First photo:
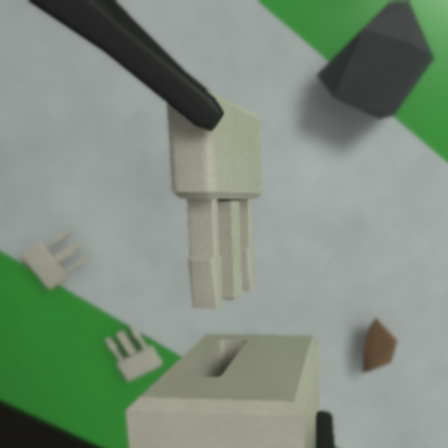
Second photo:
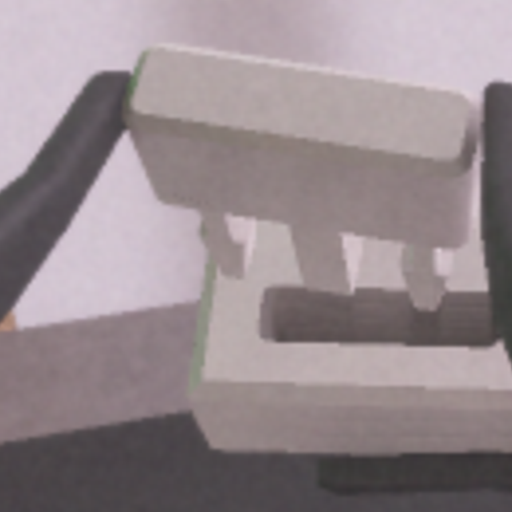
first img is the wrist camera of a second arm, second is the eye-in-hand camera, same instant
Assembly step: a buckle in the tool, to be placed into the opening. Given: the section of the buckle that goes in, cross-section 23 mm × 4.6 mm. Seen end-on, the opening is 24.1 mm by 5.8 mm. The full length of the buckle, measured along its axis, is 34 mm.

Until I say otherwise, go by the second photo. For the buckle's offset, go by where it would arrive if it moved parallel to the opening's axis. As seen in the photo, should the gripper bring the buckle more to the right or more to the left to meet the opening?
It should bring it more to the right.
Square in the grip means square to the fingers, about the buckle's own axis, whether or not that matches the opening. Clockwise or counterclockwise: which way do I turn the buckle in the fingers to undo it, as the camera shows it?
counterclockwise
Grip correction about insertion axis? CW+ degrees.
-8°
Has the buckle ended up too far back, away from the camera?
Yes
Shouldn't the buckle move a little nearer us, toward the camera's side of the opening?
Yes
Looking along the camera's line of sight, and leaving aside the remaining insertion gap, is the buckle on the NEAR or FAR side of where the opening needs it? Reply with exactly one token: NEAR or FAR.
FAR
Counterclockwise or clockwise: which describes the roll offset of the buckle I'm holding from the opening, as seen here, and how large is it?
Clockwise, 8°.
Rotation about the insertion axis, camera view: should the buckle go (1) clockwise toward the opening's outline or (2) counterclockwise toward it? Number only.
2
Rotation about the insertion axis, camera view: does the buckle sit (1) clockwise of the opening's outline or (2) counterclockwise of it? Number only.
1
